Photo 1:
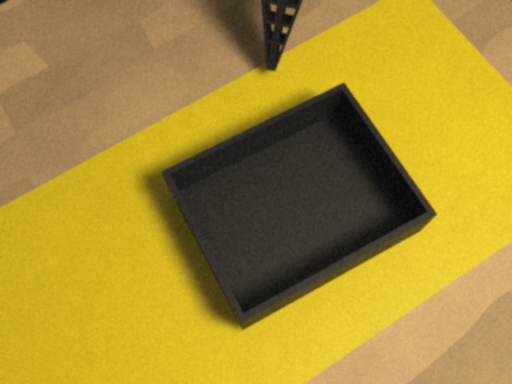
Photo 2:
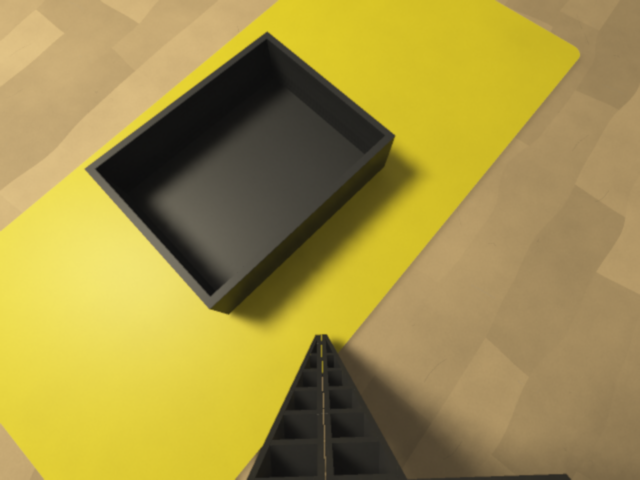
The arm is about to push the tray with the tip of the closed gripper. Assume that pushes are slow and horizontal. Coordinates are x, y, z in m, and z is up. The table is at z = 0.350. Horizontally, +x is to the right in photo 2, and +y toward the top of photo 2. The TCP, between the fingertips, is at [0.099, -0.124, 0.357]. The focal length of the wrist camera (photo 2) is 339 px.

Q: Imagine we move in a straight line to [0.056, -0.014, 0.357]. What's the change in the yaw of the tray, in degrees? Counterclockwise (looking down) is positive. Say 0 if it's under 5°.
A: 0

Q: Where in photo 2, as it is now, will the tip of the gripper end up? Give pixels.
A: [252, 162]
